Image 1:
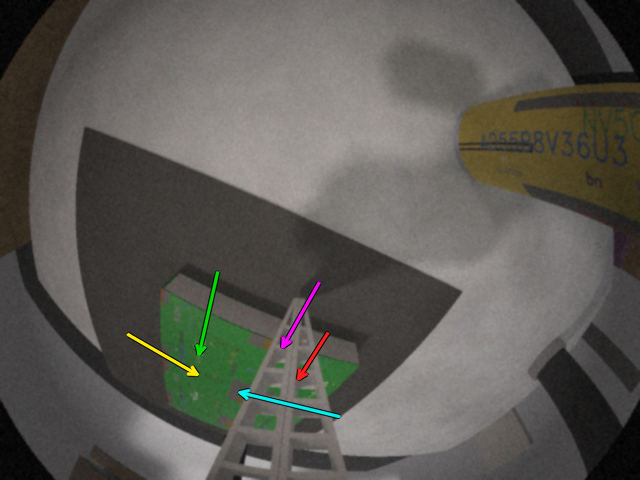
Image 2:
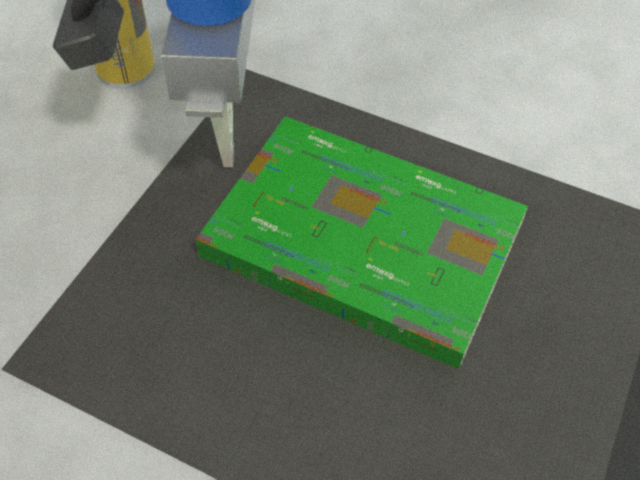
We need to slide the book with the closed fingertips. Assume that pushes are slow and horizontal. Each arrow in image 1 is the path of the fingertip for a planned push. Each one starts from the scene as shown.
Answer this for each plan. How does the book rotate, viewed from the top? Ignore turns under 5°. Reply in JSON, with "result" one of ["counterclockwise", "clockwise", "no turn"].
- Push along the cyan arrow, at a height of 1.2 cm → {"result": "no turn"}
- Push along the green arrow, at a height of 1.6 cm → {"result": "counterclockwise"}
